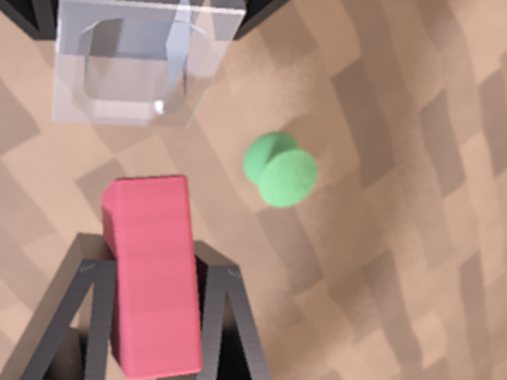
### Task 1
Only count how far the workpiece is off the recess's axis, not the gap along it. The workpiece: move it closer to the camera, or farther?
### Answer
Closer
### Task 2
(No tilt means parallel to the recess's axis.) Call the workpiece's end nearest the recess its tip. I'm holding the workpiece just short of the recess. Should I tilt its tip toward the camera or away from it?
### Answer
Away from the camera.
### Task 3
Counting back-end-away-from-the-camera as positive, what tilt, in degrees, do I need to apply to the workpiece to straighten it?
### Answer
-14.7 degrees
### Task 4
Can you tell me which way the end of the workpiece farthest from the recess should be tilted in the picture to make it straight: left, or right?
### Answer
Left
